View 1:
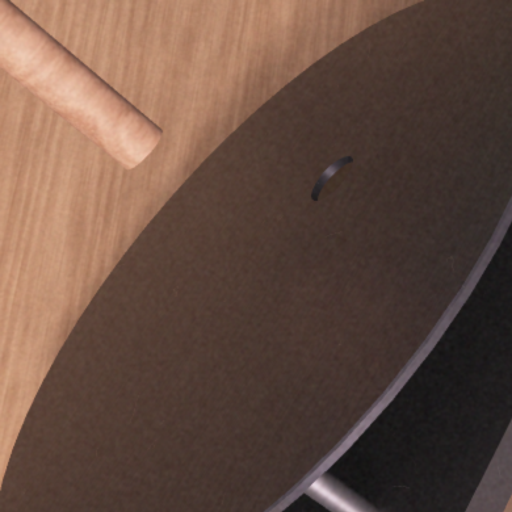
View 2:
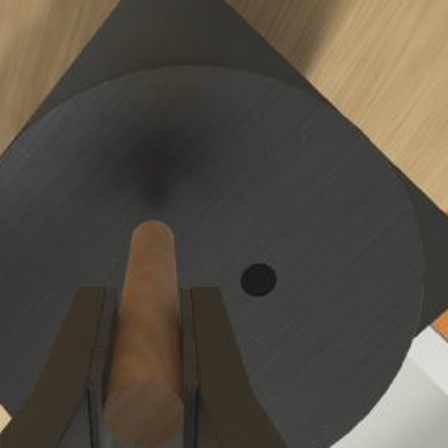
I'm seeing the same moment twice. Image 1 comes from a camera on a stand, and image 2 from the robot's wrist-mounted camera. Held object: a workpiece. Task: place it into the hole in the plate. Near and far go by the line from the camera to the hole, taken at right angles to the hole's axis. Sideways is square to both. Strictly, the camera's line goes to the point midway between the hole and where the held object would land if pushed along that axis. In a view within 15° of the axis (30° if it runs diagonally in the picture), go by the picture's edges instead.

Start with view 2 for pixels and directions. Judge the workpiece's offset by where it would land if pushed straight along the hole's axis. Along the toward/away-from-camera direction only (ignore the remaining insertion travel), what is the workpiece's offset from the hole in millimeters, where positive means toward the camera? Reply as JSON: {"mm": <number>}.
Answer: {"mm": 29.0}
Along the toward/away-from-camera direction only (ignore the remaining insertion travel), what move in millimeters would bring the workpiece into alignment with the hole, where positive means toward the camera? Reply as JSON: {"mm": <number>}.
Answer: {"mm": -29.0}
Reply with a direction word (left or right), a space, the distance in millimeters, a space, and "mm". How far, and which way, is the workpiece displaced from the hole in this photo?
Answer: left 28.5 mm
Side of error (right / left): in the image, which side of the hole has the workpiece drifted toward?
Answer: Left
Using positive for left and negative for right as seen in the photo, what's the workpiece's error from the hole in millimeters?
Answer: +28.5 mm
